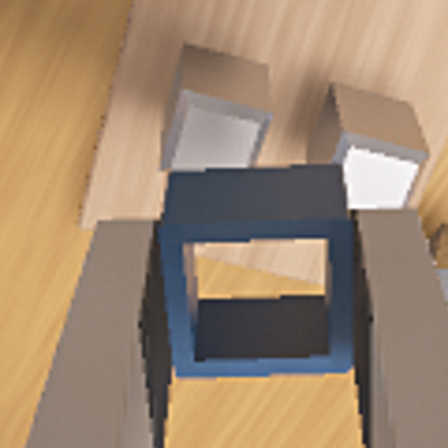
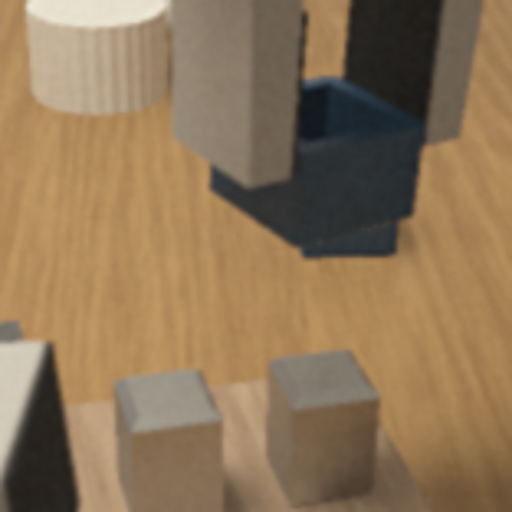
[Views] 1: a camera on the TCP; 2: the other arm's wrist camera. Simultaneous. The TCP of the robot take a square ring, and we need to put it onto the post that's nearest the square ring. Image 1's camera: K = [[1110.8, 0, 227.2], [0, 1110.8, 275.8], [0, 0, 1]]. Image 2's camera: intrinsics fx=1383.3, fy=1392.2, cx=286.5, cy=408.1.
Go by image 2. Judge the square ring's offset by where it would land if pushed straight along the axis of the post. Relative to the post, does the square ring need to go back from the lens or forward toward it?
Back from the lens, 6 mm.
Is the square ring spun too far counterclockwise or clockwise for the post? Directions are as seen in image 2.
Counterclockwise
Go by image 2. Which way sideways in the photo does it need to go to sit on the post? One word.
right
